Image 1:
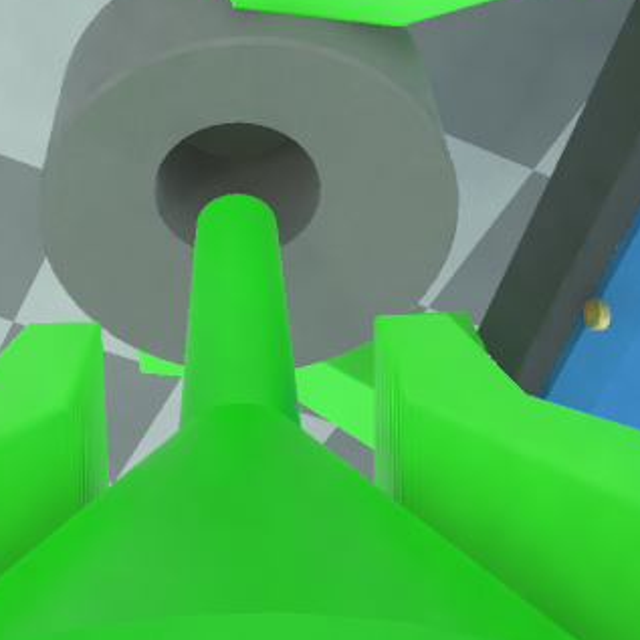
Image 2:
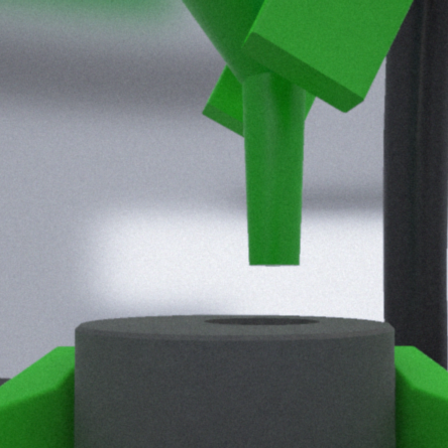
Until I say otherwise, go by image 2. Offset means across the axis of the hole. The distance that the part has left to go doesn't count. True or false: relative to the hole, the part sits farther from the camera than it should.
True

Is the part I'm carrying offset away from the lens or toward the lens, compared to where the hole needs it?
It's offset away from the lens.

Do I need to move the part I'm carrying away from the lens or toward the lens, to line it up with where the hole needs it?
I need to move it toward the lens.

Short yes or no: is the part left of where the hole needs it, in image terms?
No
